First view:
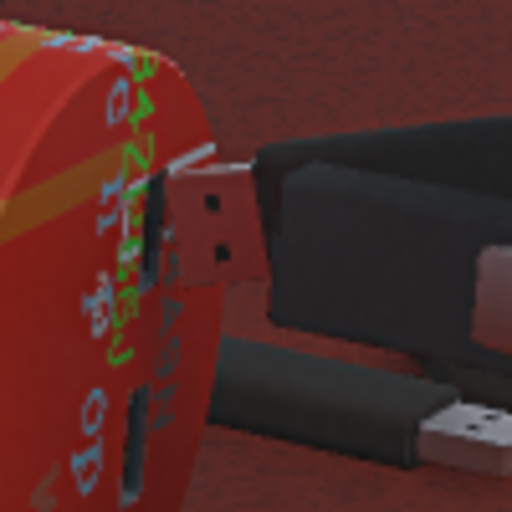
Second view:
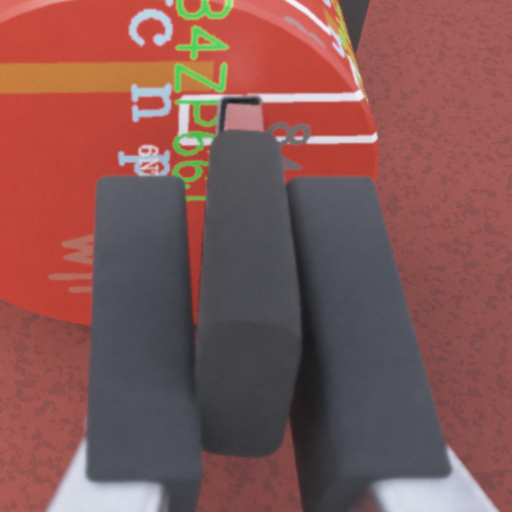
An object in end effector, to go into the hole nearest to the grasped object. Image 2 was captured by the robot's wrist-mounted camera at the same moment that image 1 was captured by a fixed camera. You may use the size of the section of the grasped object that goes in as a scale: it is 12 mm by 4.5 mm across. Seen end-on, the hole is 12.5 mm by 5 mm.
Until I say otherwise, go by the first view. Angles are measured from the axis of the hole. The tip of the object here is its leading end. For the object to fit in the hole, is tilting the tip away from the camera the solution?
No

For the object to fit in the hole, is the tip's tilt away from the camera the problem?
Yes

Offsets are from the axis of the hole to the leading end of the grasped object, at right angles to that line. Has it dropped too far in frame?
No

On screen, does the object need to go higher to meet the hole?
No

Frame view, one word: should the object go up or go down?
down

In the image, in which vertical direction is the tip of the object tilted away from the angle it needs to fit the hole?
Down

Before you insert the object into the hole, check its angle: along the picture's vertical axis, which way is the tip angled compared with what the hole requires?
Down

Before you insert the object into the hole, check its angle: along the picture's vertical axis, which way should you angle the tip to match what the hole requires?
Up
